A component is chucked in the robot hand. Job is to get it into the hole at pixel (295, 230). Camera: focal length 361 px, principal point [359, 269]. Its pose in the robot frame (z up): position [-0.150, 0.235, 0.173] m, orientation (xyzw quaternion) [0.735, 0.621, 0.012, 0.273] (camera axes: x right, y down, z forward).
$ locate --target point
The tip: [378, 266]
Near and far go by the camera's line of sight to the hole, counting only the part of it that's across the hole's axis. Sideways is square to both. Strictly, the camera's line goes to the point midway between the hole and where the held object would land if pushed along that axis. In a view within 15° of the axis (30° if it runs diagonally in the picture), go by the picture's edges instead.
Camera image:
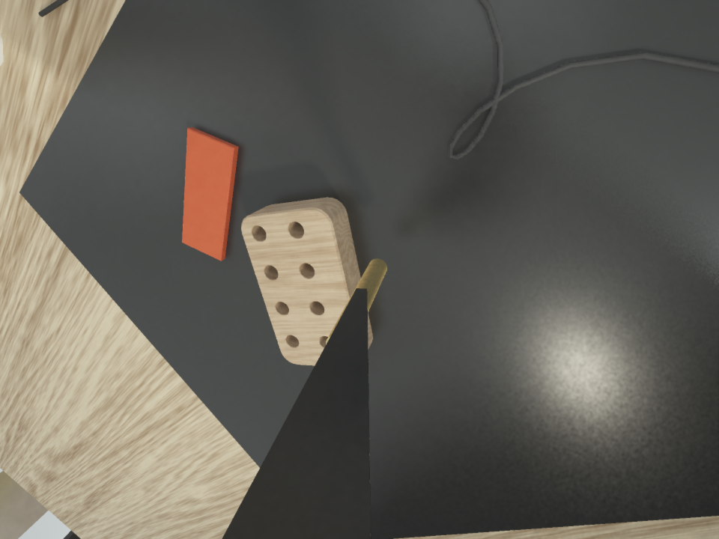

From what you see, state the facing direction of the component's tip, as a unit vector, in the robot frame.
[-0.04, -0.05, -1.00]

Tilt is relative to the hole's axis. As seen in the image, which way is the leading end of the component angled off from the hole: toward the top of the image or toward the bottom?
top

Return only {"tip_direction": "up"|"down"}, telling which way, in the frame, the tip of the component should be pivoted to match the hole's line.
{"tip_direction": "down"}

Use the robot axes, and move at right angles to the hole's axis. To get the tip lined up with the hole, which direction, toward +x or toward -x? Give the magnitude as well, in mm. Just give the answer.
-x, 20.6 mm

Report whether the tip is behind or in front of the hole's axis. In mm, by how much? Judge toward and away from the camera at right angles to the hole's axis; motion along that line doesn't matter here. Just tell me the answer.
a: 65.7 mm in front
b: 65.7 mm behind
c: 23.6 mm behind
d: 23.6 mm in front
d

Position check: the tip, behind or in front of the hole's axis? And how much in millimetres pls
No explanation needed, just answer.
in front, 23.6 mm

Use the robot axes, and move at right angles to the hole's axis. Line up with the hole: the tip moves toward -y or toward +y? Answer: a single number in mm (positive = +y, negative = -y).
-41.5

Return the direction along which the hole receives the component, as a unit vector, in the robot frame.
[0.00, 0.00, -1.00]

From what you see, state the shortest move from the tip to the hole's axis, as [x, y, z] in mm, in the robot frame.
[-20.6, -41.5, 0.0]
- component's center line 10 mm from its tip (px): [373, 276]
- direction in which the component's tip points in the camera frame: [0.27, -0.45, 0.85]
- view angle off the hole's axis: 35 degrees
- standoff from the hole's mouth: 7.1 mm
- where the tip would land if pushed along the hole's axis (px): [382, 260]
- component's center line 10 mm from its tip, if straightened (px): [371, 275]
